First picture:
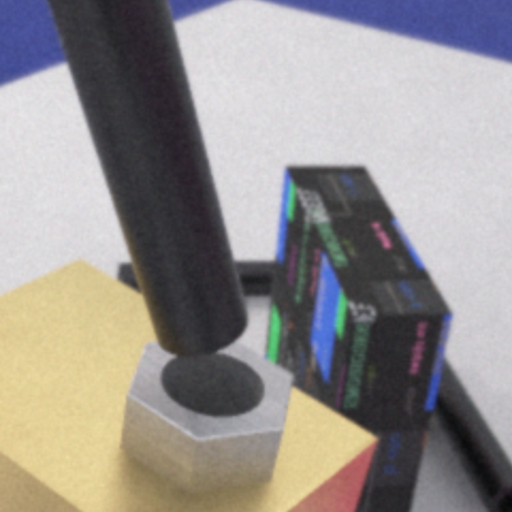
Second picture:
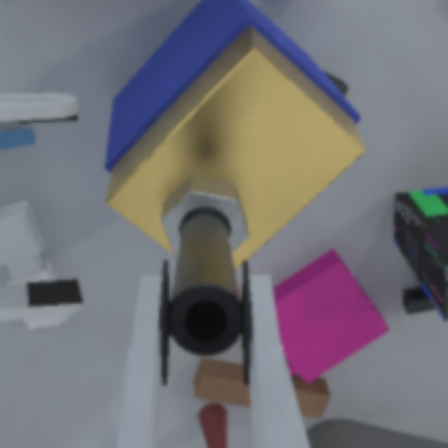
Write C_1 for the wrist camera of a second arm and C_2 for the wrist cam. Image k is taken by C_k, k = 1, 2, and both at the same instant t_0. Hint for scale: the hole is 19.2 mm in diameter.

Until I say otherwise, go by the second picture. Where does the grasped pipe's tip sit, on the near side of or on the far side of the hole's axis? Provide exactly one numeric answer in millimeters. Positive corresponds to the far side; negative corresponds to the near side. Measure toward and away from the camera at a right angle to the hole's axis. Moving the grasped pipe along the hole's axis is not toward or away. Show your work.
The second picture: tip at (204, 238), hole at (205, 229)
The first picture: tip at (202, 327), hole at (212, 383)
Let g be the gap along the axis, d the offset away from the second picture's camera, and s the offset to the right in the second picture
s ≈ -0.1 mm
In the second picture it looks 3.0 mm out along the axis: 0.51 g + 0.86 d = 3.0
In the first picture it looks 9.2 mm out along the axis: 0.8 g + 0.1 d + 0.6 s = 9.2
Solving: g = 12.0 mm, d = -3.6 mm
=> -3.6
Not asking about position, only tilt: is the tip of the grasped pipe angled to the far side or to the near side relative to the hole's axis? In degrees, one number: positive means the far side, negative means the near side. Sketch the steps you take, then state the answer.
If it were straight, the grasped pipe would be seen about 31° from end-on
It's seen about 10° from end-on
Its tail end leans 31 - 10 = 21° to the near side, so its tip points to the far side
=> +21
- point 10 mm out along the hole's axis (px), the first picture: (221, 338)
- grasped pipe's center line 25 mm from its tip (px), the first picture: (166, 202)
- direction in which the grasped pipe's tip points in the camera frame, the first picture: [0.22, 0.73, 0.65]
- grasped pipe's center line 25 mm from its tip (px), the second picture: (204, 252)
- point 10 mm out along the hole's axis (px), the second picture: (205, 244)
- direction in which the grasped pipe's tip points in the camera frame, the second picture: [-0.02, -0.10, 1.00]
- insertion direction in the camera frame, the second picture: [-0.02, -0.46, 0.89]
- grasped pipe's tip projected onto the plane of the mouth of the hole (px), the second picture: (204, 220)
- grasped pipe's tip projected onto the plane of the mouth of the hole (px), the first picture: (192, 381)
